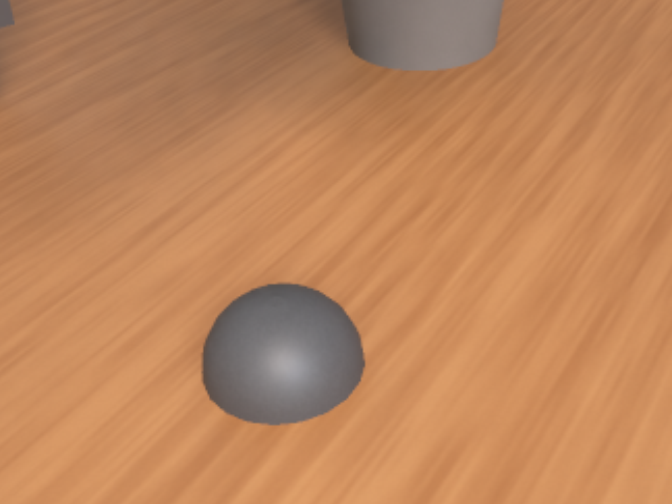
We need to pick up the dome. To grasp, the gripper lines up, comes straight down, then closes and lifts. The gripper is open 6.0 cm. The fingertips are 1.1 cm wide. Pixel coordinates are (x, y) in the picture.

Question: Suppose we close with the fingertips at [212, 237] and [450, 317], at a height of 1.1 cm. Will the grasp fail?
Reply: Yes
